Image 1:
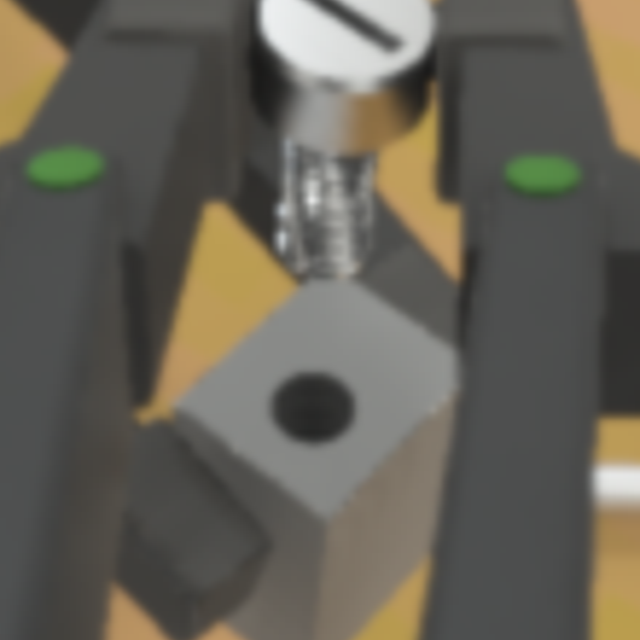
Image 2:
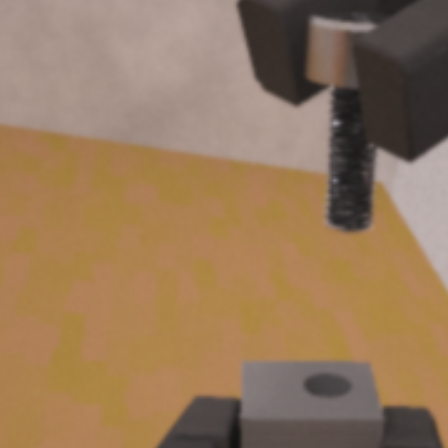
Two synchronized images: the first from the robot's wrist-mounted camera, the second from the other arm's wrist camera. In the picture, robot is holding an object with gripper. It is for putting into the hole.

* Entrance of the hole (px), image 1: [313, 407]
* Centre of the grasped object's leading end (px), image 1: [323, 247]
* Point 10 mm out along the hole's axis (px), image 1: [319, 350]
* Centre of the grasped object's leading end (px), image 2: [348, 225]
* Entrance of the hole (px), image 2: [327, 385]
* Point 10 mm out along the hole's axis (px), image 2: [330, 334]
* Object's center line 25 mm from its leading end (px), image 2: [358, 52]
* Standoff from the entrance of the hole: 29.0 mm
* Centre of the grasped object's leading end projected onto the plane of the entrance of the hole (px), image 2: [339, 383]
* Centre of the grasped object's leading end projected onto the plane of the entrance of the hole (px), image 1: [305, 425]
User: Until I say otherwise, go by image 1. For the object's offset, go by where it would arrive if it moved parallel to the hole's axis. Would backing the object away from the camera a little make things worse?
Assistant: No
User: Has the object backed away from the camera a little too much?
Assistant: No
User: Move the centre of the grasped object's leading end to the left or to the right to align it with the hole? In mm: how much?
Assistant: Right, 0.6 mm
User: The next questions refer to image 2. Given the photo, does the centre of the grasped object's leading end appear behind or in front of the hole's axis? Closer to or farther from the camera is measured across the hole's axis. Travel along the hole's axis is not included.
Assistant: Behind
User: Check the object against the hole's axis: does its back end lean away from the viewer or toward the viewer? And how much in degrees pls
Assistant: 0°
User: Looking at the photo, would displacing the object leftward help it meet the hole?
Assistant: Yes
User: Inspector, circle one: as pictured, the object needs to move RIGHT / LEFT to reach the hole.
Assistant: Left
